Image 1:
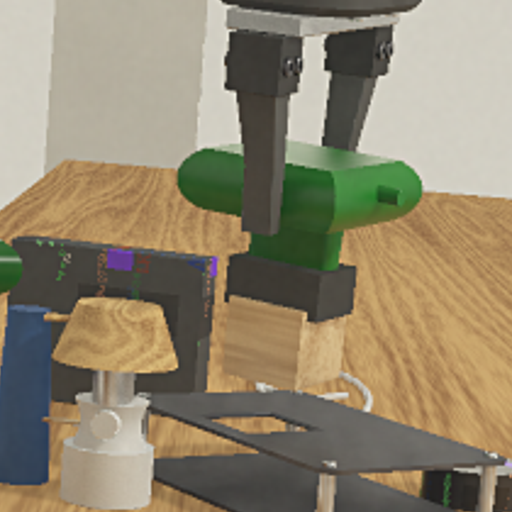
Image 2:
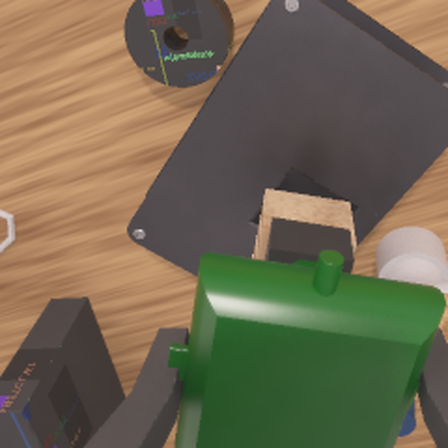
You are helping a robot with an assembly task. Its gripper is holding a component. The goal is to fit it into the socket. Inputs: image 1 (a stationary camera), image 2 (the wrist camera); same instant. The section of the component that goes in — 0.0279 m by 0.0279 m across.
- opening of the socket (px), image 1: (259, 422)
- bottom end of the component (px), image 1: (281, 376)
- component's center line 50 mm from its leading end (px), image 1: (296, 223)
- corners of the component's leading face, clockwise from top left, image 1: (225, 373), (268, 361), (336, 378), (294, 391)
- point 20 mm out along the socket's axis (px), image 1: (265, 361)
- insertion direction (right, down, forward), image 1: [-0.09, 0.97, 0.24]
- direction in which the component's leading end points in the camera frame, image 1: [-0.09, 0.94, 0.32]
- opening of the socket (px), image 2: (303, 216)
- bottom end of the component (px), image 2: (300, 228)
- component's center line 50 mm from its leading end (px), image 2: (300, 336)
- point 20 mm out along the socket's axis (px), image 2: (299, 250)
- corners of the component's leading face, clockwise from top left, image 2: (267, 188), (347, 201), (330, 266), (255, 254)
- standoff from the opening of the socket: 16 mm
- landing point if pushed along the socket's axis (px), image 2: (303, 202)
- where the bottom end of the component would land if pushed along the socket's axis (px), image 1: (276, 424)
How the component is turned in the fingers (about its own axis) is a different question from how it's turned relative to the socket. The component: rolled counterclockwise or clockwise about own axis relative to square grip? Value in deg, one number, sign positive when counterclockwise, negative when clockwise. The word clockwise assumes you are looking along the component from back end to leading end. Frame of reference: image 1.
-10.6
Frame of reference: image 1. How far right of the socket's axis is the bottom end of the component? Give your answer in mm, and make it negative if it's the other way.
6
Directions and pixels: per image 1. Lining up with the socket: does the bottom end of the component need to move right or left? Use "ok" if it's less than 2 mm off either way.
left
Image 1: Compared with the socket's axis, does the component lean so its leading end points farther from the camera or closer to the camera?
farther
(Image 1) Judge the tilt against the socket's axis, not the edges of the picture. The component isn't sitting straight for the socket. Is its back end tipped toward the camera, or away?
Toward
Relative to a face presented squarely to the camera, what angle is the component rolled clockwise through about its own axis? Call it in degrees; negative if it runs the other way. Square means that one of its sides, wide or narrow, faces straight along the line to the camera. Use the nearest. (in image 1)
30.7
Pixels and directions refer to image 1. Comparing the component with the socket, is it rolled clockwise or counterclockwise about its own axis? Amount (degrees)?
counterclockwise, 23.0°
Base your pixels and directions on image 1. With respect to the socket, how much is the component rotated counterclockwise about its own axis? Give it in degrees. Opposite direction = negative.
23.0
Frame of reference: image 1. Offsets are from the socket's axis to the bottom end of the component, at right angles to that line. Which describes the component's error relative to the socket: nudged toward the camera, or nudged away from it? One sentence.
It's nudged toward the camera.
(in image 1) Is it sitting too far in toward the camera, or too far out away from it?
Too far in toward the camera
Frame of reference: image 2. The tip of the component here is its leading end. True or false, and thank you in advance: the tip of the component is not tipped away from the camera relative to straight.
False
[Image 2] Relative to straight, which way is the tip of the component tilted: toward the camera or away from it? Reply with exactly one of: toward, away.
away
